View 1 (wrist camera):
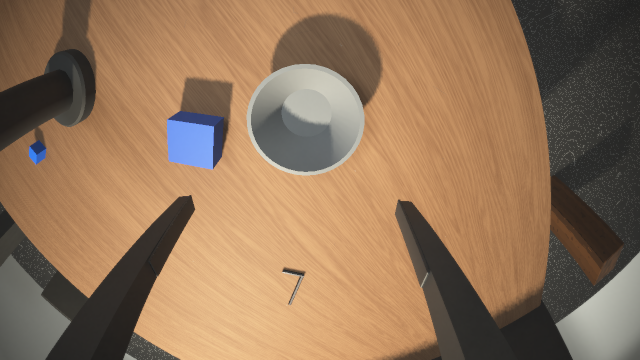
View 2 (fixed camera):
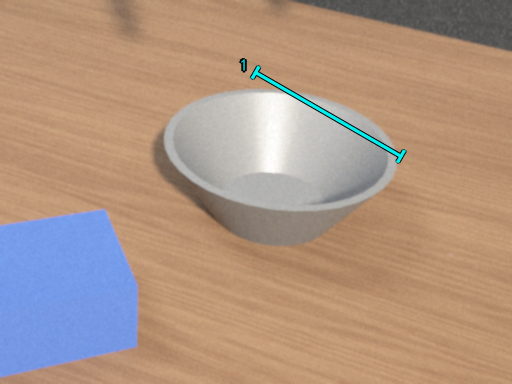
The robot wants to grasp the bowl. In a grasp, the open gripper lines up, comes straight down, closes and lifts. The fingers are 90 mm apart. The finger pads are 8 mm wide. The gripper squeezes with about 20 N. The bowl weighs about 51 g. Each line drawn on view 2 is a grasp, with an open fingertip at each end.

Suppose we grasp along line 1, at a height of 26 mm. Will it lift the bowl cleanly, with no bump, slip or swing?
No.
